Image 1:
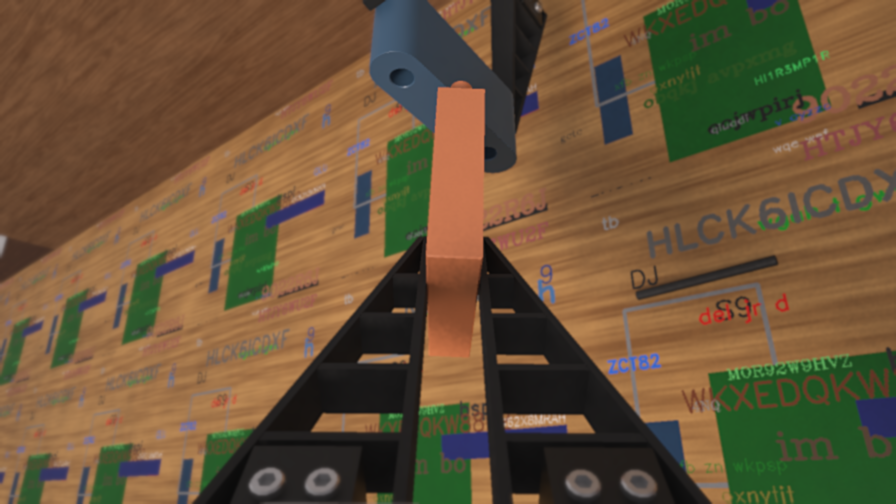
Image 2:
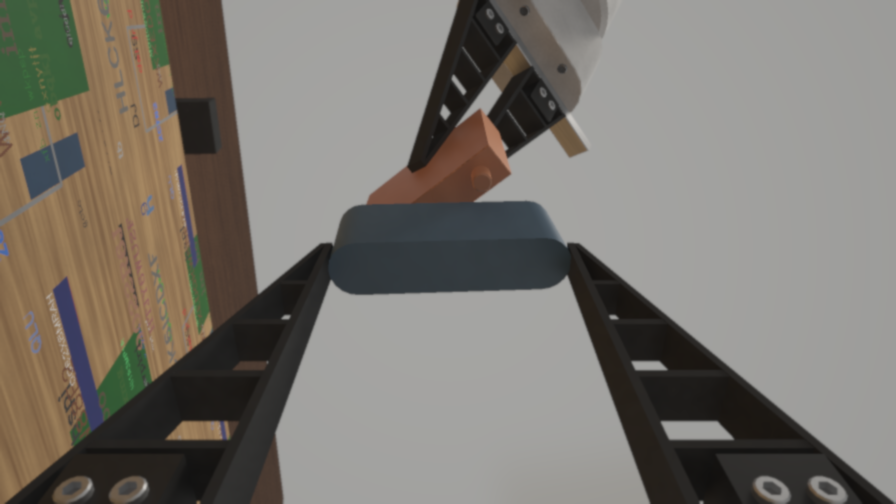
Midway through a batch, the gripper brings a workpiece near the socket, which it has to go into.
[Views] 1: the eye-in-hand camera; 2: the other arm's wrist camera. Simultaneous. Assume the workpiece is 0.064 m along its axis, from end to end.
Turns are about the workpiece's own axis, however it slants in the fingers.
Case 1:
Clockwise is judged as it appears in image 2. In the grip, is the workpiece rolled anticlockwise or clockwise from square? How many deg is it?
1 deg anticlockwise

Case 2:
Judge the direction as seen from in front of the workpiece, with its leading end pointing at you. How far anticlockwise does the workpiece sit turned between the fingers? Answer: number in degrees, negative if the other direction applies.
+1
